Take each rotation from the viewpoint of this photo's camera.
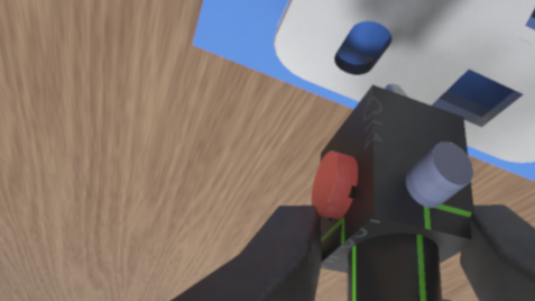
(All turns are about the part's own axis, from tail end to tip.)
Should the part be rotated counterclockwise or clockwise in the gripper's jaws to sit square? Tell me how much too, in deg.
counterclockwise, 27°

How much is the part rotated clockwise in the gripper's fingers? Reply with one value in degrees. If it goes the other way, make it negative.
27
